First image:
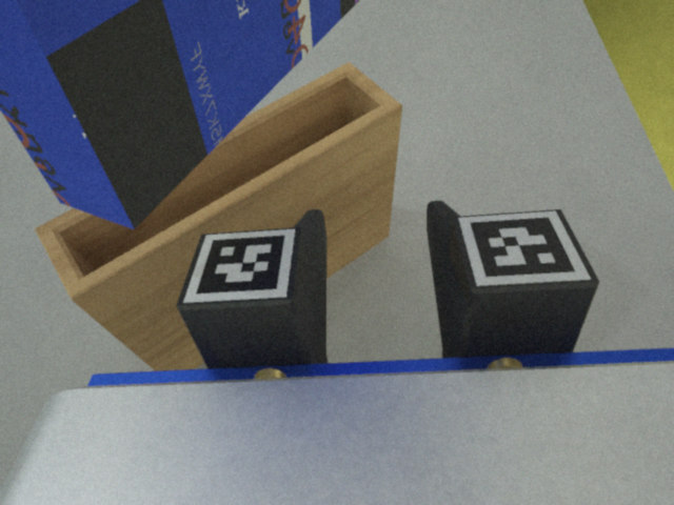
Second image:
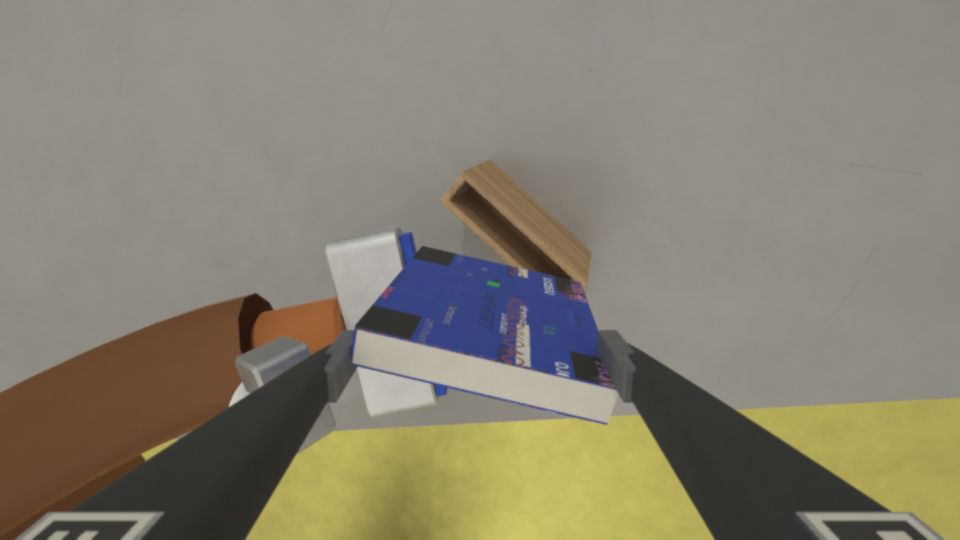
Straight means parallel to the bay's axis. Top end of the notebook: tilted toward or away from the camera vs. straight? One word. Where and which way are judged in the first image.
away
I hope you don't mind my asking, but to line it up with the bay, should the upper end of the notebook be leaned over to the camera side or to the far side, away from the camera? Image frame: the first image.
Camera side
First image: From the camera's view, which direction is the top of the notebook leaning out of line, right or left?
Right
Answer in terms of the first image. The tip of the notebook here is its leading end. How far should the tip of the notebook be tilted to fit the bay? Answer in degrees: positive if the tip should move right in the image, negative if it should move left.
+3°
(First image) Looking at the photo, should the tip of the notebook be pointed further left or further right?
It should be pointed further right.
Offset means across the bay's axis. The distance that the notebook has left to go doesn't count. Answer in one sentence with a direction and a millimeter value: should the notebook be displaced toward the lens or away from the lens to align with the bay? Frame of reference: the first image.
It should be displaced 6.8 mm away from the lens.
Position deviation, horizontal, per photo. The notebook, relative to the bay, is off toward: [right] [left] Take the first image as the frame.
Right
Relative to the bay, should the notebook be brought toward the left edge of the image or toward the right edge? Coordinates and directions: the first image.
It should be brought toward the left edge.
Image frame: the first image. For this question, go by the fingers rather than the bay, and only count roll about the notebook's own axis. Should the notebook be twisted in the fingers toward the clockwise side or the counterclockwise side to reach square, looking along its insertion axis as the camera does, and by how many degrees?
the counterclockwise side, 12 degrees
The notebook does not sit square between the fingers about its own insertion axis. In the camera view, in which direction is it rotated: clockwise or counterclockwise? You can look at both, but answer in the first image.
Clockwise
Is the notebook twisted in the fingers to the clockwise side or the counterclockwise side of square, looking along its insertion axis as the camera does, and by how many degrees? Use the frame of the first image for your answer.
the clockwise side, 12 degrees
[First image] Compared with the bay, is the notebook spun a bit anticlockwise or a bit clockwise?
anticlockwise
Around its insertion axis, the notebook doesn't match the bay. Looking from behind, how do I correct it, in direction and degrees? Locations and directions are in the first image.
Clockwise by 29°
